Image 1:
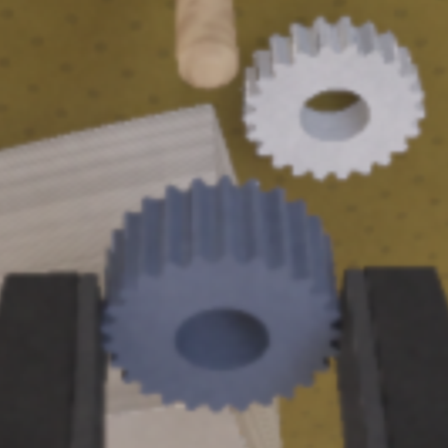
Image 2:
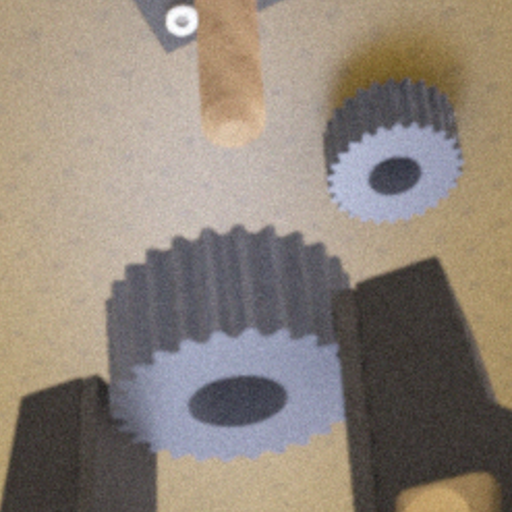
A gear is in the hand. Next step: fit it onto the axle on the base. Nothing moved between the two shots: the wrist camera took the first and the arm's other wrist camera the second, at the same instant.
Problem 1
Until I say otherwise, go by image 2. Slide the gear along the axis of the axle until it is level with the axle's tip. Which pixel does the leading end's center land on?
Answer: [216, 109]
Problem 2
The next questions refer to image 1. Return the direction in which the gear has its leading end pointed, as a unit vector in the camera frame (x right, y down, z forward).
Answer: [0.03, -0.83, 0.55]
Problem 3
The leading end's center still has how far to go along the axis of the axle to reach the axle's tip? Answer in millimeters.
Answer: 26 mm
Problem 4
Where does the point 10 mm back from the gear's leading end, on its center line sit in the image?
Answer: [221, 334]
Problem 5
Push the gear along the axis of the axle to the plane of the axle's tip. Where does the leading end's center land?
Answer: [211, 99]
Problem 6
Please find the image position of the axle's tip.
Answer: [208, 74]
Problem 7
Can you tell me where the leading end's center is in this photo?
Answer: [219, 262]
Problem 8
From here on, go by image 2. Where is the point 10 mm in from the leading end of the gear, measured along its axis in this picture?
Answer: [236, 395]
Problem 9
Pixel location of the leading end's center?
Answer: [227, 304]
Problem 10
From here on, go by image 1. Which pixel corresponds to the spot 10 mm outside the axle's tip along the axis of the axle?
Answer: [211, 131]
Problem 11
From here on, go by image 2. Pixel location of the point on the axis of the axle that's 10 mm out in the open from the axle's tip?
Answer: [238, 203]
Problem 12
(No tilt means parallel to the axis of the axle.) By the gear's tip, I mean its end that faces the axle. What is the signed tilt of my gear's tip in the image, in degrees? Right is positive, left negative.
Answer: -2°
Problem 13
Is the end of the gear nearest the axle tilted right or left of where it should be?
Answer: left
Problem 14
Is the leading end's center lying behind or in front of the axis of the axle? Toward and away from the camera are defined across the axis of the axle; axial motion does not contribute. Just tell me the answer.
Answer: in front
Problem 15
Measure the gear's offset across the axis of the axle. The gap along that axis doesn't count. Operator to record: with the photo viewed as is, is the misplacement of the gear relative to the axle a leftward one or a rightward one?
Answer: Leftward
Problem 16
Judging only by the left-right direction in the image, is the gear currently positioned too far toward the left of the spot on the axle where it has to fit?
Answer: Yes
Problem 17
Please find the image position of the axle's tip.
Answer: [233, 133]
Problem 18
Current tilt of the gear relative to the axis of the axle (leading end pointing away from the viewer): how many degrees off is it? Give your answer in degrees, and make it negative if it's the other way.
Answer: -4
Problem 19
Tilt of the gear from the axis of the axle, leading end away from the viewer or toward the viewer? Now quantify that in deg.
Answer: toward, 4°
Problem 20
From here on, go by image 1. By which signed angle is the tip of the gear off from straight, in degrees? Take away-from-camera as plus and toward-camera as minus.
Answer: +4°
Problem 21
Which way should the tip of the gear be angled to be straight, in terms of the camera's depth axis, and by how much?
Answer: Toward the camera, 4°
